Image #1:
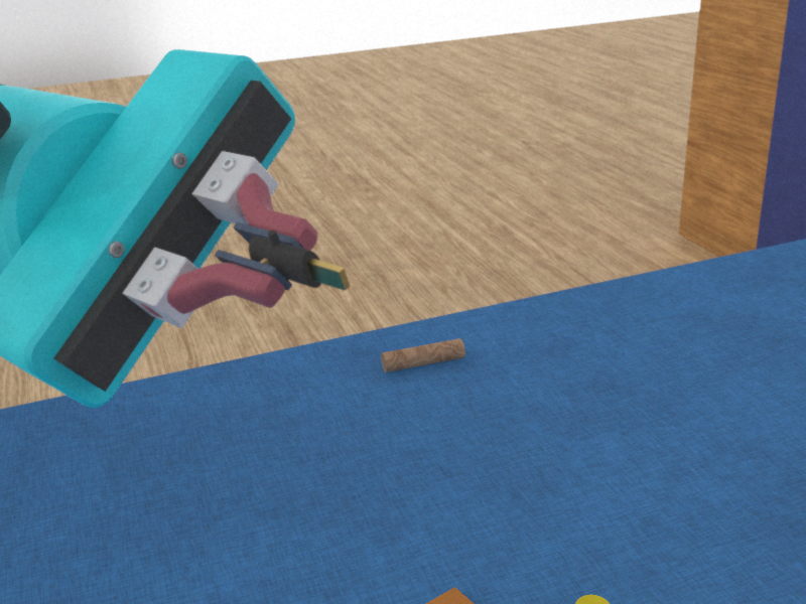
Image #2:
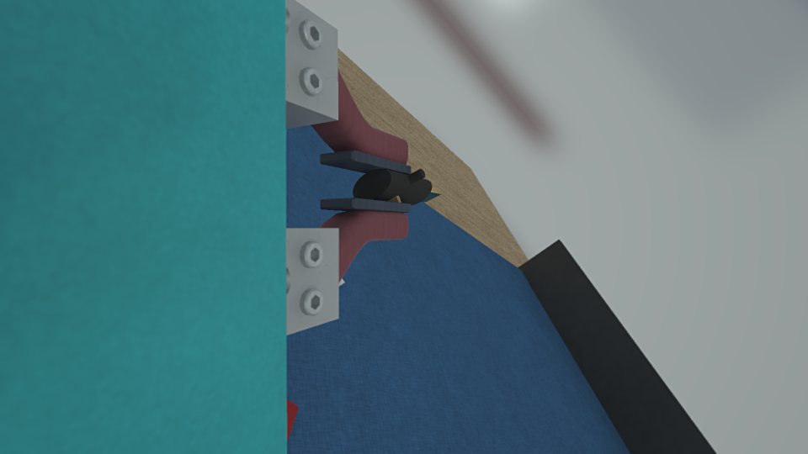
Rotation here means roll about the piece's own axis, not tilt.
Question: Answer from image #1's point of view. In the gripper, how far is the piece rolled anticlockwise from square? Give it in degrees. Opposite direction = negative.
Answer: -22.2

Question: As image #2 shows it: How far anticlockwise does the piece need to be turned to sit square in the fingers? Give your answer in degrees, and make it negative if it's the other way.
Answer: -22.2
